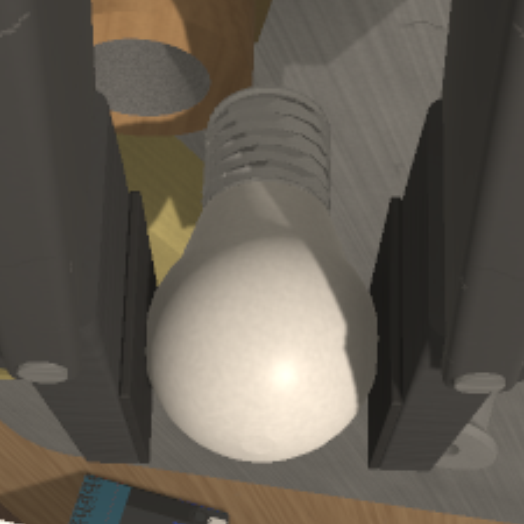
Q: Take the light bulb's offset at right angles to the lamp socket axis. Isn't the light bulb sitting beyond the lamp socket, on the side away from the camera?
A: Yes
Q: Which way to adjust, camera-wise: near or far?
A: Near.
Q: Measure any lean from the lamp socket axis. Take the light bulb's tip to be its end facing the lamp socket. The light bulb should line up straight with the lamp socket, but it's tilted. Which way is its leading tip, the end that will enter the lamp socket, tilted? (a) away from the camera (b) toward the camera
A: a
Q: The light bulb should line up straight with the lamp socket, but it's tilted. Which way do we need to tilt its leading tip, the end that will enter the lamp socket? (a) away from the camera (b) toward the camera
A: b
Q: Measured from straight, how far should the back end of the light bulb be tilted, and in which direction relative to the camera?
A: 15°, away from the camera
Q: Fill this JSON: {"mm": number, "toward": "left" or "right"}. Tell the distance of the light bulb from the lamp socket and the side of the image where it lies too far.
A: {"mm": 17.2, "toward": "right"}
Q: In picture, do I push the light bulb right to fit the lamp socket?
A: No
